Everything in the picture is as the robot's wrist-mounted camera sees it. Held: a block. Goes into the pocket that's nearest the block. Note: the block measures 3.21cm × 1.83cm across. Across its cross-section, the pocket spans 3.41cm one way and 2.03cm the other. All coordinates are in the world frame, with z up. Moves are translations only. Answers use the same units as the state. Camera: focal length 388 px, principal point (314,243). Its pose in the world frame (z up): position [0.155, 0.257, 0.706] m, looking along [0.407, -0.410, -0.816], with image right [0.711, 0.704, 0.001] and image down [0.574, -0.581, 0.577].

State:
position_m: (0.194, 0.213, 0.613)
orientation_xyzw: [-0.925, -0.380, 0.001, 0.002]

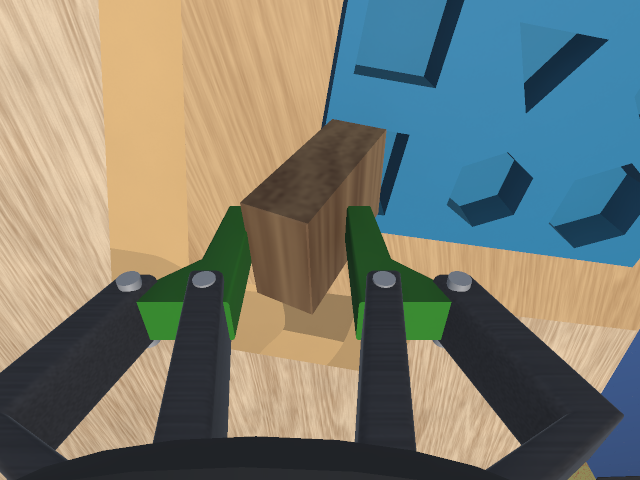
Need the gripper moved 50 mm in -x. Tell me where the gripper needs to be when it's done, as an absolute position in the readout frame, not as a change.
(0.144, 0.213, 0.613)
